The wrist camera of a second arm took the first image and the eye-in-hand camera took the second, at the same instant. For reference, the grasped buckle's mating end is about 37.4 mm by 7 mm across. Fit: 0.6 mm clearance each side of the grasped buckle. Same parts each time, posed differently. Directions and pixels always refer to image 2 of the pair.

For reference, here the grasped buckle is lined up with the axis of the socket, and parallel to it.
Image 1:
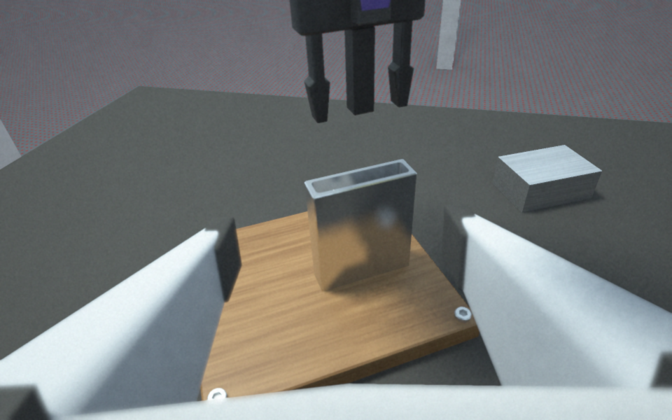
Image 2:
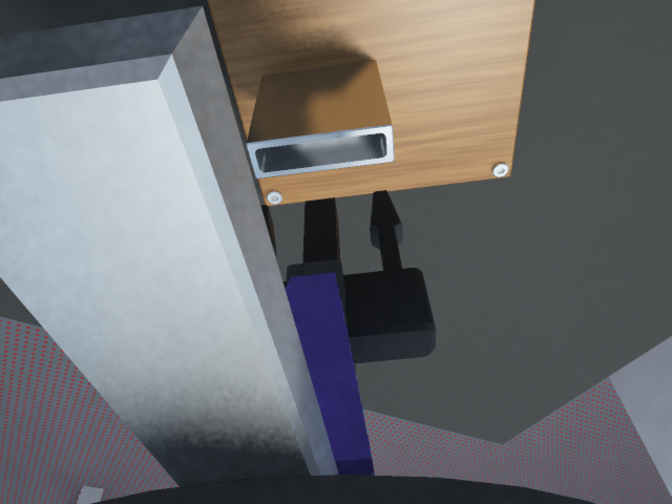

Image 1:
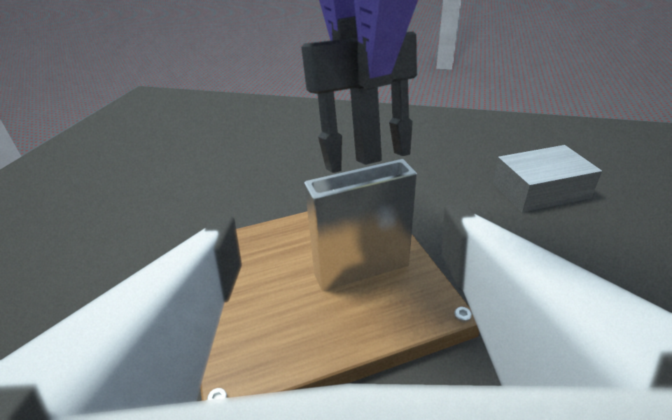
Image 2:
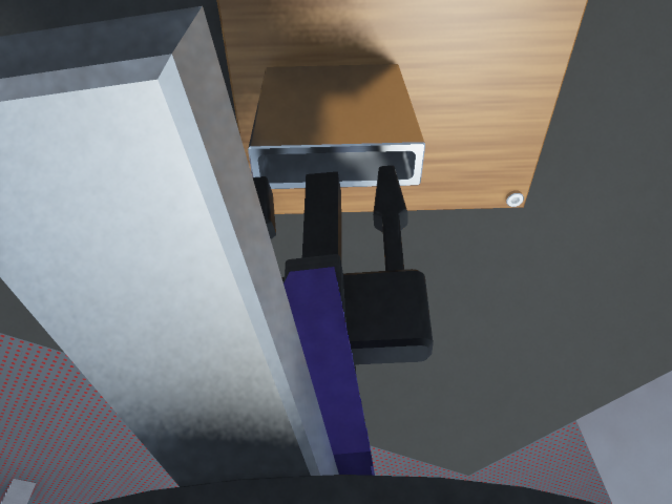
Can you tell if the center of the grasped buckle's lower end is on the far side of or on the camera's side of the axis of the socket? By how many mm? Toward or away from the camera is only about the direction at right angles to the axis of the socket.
0 mm
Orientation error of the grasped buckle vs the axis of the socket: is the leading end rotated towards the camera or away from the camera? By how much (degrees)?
towards, 14 deg
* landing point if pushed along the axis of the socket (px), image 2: x=323, y=167

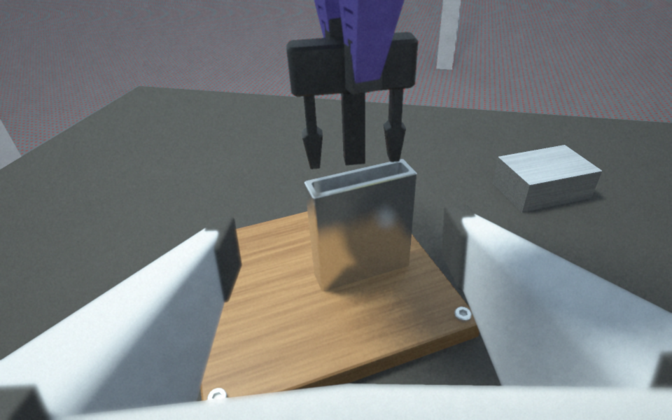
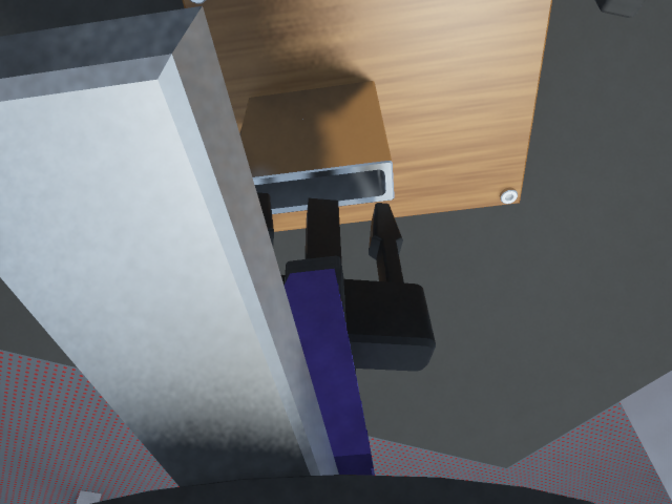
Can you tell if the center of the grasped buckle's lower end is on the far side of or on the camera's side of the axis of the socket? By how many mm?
0 mm
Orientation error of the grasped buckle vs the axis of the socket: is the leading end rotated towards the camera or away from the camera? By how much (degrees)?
0 deg
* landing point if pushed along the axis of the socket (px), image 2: x=321, y=192

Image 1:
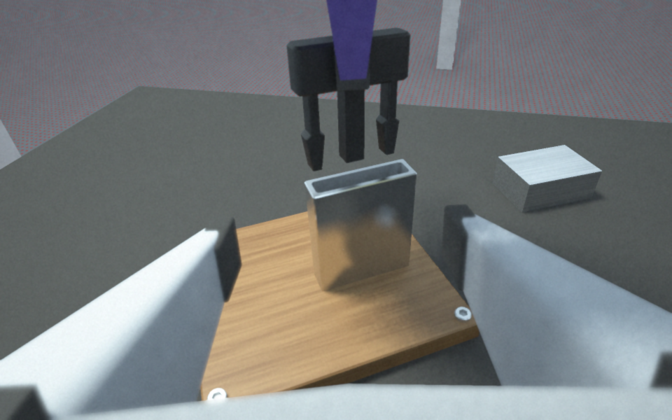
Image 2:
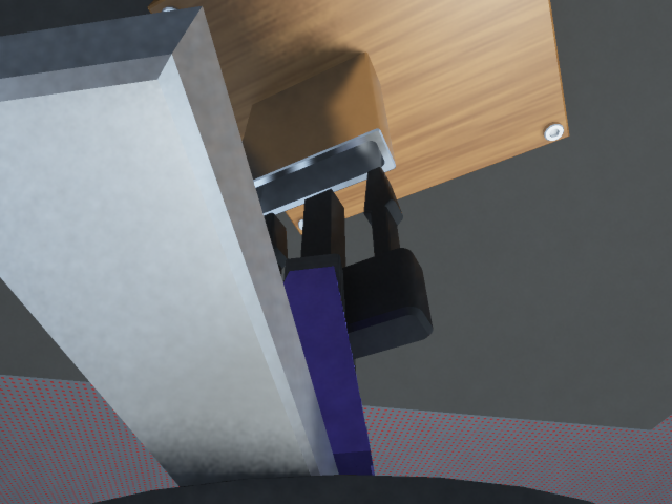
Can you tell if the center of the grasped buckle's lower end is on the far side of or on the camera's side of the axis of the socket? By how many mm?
far side, 2 mm
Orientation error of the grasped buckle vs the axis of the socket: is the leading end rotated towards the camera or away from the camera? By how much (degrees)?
towards, 3 deg
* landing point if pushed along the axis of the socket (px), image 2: x=324, y=185
